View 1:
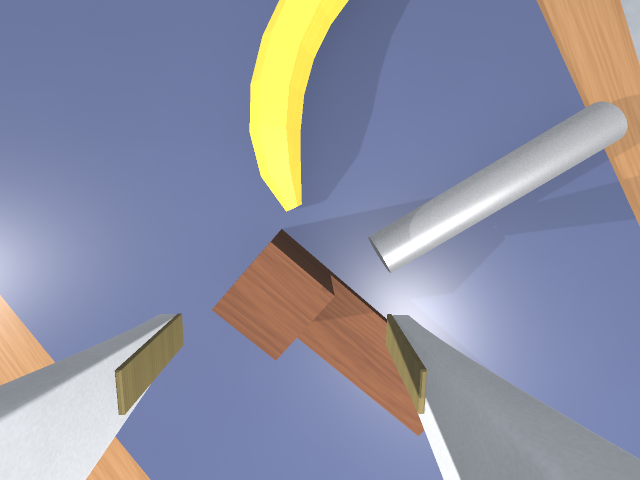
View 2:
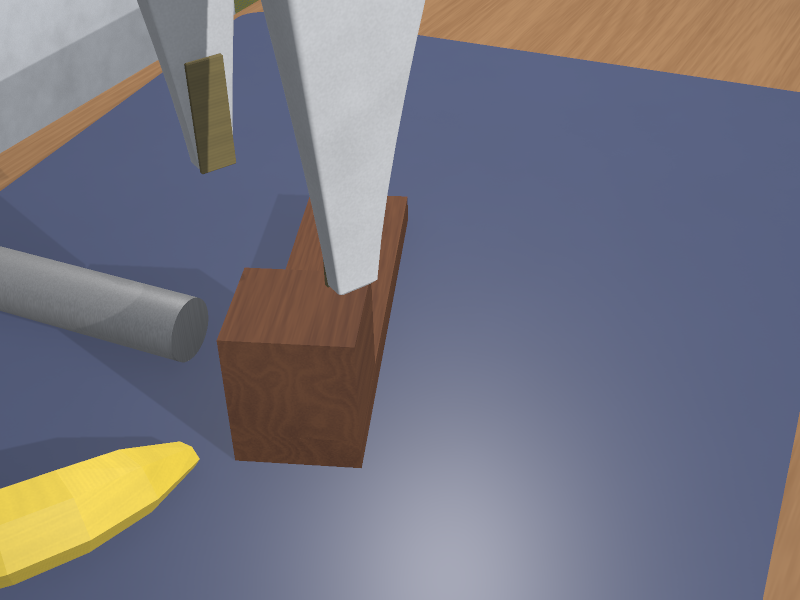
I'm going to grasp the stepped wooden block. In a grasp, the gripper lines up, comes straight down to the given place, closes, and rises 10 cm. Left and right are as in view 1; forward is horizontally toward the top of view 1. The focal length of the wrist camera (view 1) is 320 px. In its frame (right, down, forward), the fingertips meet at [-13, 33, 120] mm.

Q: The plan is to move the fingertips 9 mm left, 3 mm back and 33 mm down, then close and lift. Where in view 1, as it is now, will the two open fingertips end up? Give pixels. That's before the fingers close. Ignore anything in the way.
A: [193, 305] and [352, 306]

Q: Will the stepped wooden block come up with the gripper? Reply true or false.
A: false
